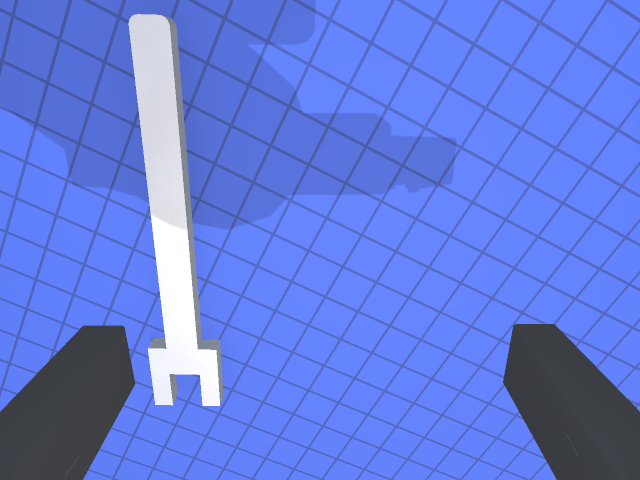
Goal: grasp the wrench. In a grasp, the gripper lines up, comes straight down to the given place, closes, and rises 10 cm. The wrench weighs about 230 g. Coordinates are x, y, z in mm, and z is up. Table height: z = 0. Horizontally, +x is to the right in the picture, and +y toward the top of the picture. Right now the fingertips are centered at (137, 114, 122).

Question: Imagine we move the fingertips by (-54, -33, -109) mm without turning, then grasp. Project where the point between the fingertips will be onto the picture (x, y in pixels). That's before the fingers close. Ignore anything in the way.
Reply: (198, 267)

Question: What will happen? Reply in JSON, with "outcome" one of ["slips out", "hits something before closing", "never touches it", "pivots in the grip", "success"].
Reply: {"outcome": "never touches it"}

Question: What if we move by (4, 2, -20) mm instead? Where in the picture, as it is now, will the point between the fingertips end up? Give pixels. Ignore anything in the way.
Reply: (334, 299)
